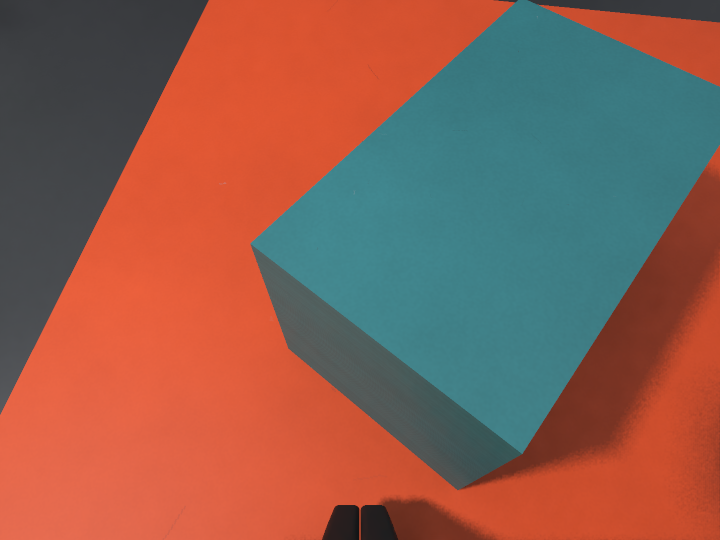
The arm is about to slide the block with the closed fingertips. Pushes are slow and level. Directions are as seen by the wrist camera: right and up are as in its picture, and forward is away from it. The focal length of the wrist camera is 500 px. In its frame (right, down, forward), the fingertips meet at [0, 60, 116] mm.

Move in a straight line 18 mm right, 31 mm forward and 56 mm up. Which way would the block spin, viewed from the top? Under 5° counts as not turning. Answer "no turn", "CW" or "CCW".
CW

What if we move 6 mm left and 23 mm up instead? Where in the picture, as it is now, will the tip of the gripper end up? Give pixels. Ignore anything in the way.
[336, 433]
